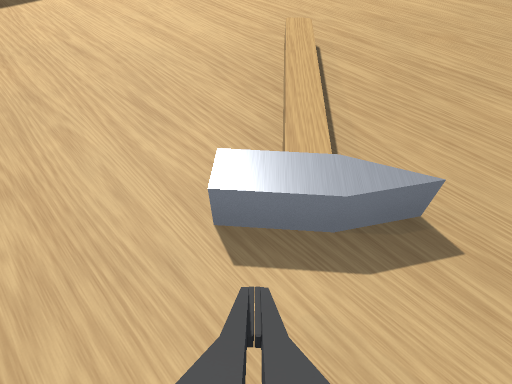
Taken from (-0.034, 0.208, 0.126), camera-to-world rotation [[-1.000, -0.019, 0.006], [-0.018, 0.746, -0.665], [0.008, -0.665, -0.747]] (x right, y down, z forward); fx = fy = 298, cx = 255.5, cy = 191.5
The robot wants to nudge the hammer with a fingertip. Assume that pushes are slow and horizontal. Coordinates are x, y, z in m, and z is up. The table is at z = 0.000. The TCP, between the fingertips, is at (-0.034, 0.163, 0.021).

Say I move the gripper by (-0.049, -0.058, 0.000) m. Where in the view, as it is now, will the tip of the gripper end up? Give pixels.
(356, 179)

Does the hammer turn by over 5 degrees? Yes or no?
Yes

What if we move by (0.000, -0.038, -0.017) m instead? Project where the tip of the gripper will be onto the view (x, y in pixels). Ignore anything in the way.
(256, 231)
